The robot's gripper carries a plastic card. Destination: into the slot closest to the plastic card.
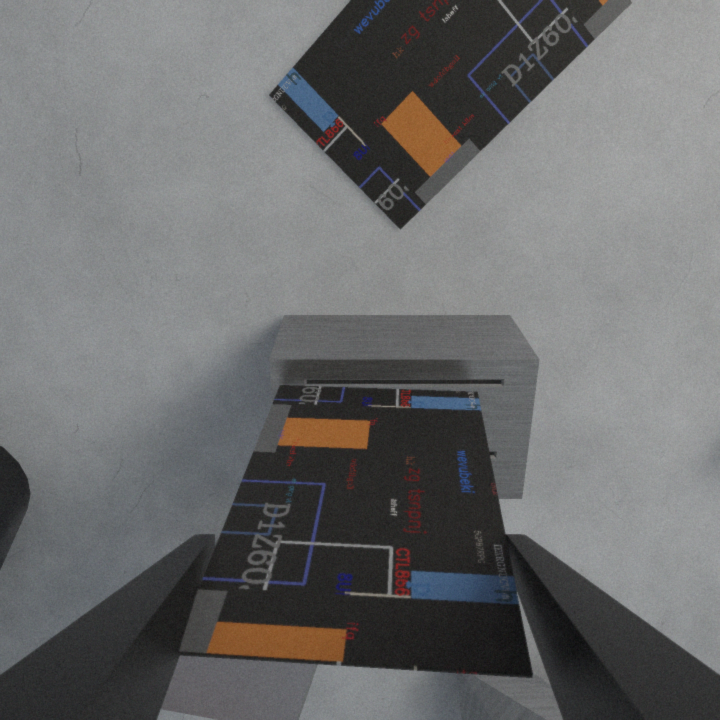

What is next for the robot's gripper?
Tilt the plastic card's tail end 4.5 deg to the right and 2.1 deg nearer to the camera, pivoting on its leading end. Move the plastic card 7.4 mm to the right. Then push it straight in.
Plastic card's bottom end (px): (377, 389)
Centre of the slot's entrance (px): (404, 383)
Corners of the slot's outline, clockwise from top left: (309, 381), (498, 381), (497, 385), (310, 385)
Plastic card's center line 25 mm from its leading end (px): (372, 439)
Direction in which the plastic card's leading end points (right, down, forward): [0.07, -0.44, 0.90]
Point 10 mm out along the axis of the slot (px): (406, 399)
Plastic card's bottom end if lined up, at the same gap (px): (404, 388)
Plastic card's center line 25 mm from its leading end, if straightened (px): (380, 436)
